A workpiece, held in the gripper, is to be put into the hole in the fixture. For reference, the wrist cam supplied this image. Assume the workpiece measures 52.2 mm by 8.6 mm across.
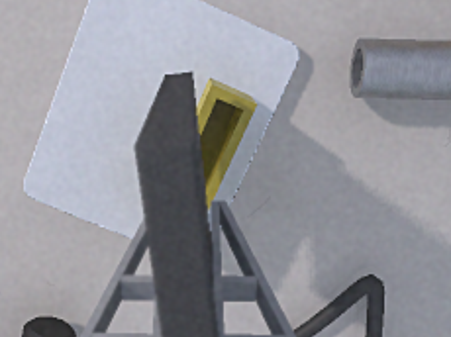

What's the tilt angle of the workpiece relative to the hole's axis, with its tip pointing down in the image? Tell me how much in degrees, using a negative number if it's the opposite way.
+0.1
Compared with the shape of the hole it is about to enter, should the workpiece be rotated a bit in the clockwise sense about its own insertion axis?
Yes
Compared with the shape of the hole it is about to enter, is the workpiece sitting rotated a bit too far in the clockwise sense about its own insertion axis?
No
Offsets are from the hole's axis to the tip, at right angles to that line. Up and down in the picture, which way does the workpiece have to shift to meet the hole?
Down
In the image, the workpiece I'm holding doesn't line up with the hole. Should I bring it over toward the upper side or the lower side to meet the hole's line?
lower
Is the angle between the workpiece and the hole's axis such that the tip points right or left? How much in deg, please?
Right, 0.1°
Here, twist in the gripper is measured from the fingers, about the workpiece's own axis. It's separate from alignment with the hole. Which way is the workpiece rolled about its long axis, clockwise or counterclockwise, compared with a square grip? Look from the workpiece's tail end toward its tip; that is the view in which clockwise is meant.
Counterclockwise
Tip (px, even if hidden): (188, 155)
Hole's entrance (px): (197, 176)
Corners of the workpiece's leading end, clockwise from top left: (167, 76), (190, 74), (207, 228), (186, 231)
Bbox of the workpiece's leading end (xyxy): [167, 74, 207, 231]
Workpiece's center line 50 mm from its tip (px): (187, 198)
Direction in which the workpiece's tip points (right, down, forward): [0.01, -0.32, 0.95]
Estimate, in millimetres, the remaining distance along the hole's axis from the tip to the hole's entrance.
Can't tell exactly from nearly end-on: about 0 to 16 mm. A side view would settle it.
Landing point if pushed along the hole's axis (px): (188, 148)
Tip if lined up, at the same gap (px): (198, 184)
